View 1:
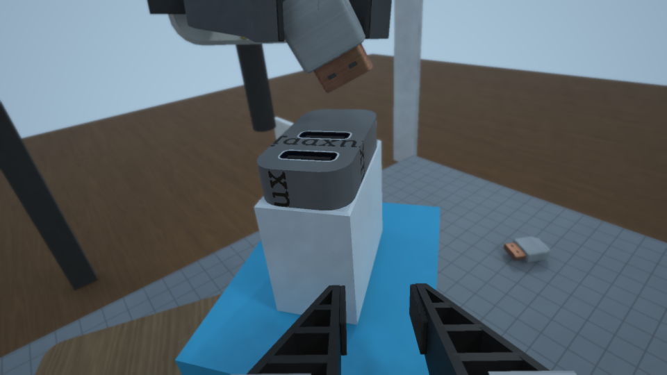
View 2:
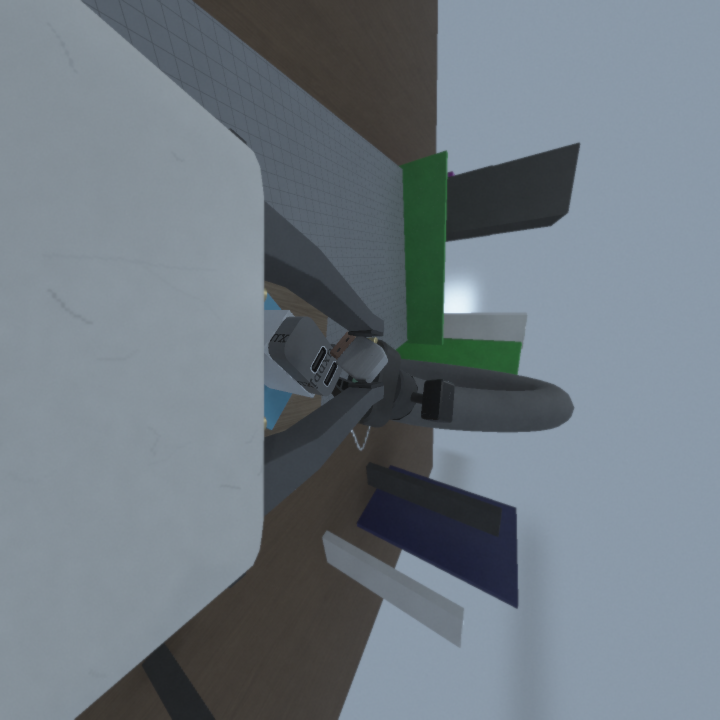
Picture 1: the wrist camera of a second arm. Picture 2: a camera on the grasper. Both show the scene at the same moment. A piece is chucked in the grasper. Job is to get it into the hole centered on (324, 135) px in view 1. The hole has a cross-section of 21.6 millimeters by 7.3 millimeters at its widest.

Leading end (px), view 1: (349,79)
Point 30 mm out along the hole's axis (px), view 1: (317,60)
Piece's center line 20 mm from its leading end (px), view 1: (323,33)
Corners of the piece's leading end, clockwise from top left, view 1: (327,88), (372,64), (372,69), (325,94)
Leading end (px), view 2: (340,343)
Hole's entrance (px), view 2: (319,359)
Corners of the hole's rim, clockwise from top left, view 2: (322,345), (327,351), (315,373), (310,368)
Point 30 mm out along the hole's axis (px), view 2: (352,363)
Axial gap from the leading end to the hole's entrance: 20 mm
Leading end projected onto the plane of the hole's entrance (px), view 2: (318,342)
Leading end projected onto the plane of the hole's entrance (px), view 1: (351,127)
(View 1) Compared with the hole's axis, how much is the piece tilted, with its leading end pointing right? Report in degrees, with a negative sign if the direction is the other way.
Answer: 25
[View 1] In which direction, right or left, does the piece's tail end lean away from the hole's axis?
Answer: Left
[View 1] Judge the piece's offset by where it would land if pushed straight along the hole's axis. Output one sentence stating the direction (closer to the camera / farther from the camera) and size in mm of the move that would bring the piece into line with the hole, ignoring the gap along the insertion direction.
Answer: Move it 7 mm closer to the camera.
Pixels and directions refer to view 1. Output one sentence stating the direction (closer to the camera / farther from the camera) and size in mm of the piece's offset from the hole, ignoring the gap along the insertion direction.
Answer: The piece is 7 mm farther from the camera.
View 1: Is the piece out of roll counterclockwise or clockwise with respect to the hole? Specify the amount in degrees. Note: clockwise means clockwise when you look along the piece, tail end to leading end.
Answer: Counterclockwise, 10°
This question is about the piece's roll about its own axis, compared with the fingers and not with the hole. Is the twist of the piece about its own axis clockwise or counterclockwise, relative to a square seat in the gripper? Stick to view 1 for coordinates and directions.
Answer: Clockwise
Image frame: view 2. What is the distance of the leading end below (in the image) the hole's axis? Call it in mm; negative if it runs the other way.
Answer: -13
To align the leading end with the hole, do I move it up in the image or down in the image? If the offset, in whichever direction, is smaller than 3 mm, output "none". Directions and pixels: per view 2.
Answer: Down
